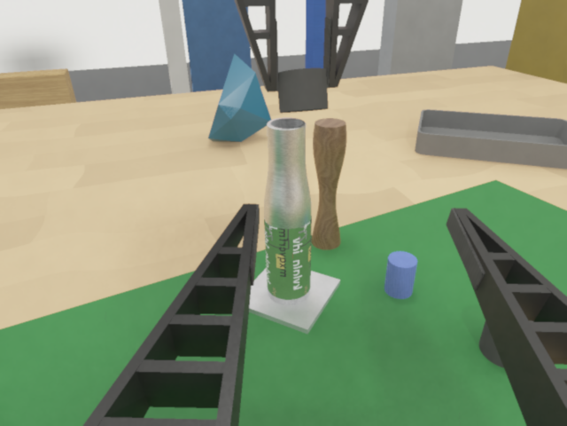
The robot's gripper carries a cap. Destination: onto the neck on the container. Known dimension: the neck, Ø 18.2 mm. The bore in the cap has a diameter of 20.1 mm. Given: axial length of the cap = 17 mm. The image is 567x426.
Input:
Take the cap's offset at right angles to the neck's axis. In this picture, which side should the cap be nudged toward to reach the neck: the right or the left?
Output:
It should be nudged toward the left.

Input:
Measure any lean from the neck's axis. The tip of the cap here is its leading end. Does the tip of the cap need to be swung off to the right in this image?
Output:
No.

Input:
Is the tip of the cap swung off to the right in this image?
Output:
Yes.

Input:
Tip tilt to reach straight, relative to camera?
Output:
17° away from the camera.

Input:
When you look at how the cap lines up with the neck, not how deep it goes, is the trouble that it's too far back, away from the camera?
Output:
Yes

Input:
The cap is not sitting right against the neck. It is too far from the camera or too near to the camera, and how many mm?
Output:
Too far from the camera, by 3.3 mm.

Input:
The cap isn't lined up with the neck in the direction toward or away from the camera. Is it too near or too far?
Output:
Too far
